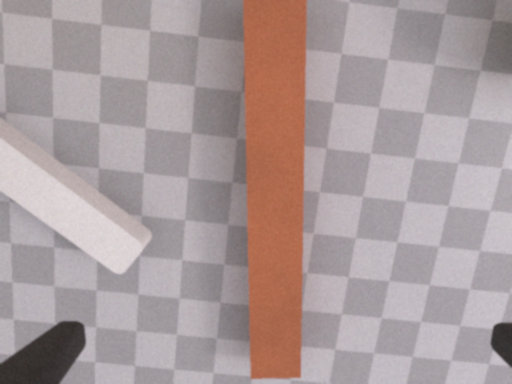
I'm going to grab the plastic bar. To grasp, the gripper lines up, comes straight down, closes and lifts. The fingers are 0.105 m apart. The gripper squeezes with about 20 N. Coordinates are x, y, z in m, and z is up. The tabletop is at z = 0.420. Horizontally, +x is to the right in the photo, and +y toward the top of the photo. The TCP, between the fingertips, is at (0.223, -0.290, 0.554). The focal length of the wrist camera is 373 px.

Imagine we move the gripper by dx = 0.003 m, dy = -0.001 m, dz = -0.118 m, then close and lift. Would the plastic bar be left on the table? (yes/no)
no

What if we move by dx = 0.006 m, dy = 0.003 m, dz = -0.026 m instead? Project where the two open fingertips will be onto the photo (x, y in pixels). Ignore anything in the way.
(138, 279) and (460, 280)
